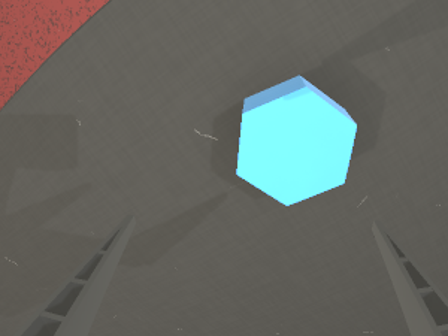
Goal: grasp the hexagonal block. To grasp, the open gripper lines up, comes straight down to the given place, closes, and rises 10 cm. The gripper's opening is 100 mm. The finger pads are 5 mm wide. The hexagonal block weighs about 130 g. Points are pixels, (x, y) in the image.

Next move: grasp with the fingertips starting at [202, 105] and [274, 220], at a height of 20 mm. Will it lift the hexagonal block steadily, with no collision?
No.
